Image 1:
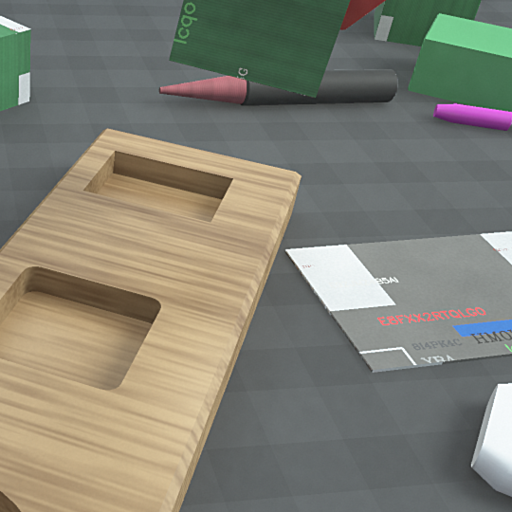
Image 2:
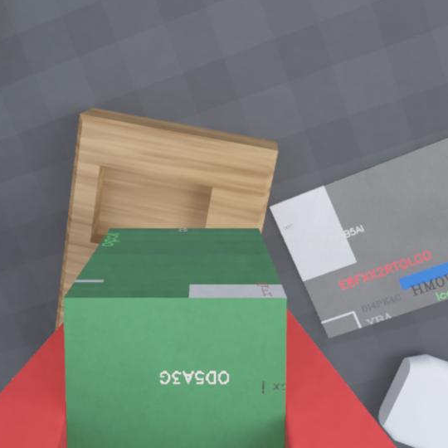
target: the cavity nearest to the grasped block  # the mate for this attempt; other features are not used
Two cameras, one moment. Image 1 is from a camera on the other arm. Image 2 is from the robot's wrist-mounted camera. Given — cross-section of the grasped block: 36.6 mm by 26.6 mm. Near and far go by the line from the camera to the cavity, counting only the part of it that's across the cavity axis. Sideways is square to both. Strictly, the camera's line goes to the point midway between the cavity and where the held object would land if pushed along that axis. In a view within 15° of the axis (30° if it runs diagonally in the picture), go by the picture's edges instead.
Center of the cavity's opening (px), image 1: (160, 184)
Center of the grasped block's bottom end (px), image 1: (243, 65)
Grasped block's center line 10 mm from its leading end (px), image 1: (255, 24)
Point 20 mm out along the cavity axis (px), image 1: (168, 118)
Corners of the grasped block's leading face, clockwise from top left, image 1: (178, 35), (310, 69), (315, 98), (168, 60)
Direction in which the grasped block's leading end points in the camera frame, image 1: [-0.20, 0.79, 0.57]
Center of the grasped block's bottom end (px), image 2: (184, 280)
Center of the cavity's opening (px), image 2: (149, 215)
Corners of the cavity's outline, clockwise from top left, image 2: (99, 165), (212, 186), (198, 264), (90, 242)
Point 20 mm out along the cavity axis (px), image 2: (134, 240)
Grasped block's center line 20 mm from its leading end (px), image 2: (181, 318)
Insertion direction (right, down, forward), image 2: [0.11, -0.19, 0.98]
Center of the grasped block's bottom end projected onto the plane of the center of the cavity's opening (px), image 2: (201, 222)
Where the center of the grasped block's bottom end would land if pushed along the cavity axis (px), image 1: (218, 196)
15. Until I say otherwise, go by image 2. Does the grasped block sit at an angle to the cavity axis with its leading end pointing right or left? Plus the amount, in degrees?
3 degrees left
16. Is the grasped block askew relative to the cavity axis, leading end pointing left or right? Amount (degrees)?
3 degrees left
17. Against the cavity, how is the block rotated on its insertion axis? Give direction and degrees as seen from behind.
Anticlockwise 10°
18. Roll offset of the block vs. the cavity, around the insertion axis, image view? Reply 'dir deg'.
ccw 10
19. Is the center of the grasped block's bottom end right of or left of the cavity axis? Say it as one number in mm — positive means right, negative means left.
16.4
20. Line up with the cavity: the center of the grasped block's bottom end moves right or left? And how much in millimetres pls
16.4 mm left
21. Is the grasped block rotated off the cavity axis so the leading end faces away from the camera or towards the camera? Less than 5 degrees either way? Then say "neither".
Away
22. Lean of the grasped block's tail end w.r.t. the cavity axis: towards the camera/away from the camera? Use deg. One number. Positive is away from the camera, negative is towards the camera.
-8
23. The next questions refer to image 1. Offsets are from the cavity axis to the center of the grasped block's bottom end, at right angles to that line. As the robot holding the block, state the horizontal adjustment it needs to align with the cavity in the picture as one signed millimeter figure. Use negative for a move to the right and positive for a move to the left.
+17.0 mm
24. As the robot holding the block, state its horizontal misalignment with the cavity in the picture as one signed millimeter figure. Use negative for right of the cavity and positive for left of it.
-17.0 mm
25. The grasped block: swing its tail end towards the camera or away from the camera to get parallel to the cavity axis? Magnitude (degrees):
6 degrees towards
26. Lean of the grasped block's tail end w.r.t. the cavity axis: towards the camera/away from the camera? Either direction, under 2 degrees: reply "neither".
Away
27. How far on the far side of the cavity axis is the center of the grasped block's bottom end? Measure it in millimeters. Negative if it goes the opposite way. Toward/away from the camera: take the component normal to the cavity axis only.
-2.2
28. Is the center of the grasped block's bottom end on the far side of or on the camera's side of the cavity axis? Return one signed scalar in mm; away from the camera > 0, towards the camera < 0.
-2.2
